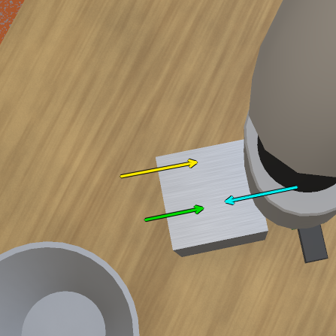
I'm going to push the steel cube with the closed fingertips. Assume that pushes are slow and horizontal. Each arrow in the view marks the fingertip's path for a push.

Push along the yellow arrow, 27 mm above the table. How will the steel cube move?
It slides, and turns clockwise by about 20° (seen from above).

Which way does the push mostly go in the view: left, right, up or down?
right

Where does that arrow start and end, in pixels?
From [121, 176] to [195, 162]
